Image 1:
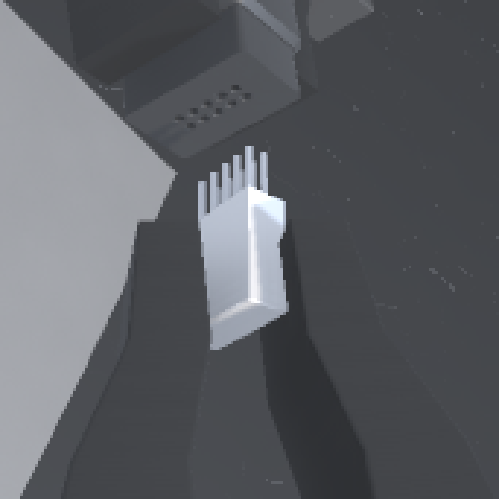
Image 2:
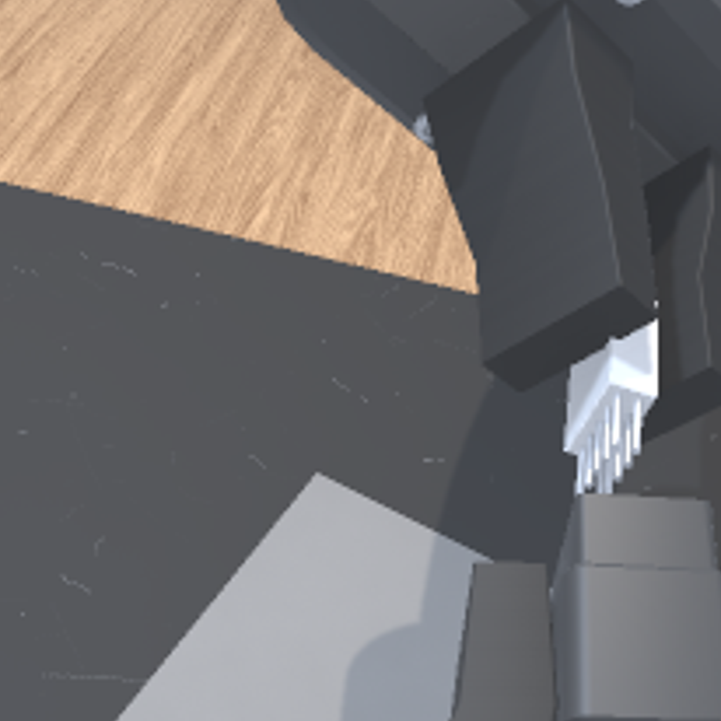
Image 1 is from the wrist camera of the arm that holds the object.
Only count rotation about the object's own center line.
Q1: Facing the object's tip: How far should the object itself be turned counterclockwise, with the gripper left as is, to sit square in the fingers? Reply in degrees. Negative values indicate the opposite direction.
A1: -29.0

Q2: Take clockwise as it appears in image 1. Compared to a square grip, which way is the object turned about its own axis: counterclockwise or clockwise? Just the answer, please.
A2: Clockwise

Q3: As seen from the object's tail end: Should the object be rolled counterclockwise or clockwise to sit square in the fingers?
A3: Counterclockwise
